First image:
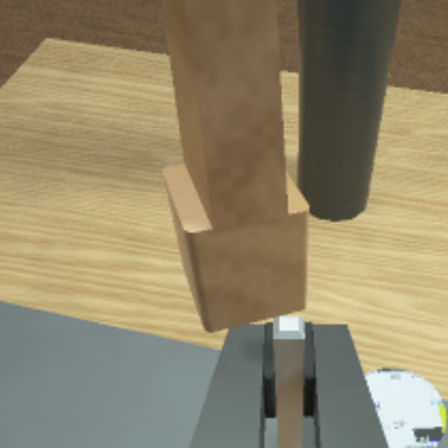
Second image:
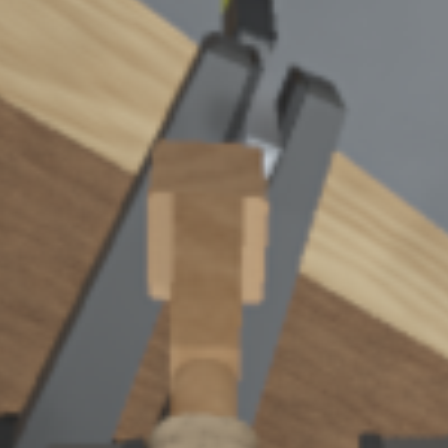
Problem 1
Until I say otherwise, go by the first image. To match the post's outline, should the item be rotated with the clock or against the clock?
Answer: with

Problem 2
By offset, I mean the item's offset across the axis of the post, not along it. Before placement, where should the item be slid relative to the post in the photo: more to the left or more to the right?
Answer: It should be slid more to the right.

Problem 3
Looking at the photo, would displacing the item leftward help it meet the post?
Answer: No

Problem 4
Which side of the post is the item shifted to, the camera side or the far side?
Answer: The camera side, 2 mm.

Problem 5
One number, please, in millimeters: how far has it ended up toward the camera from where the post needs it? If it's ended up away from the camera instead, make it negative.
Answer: +2 mm
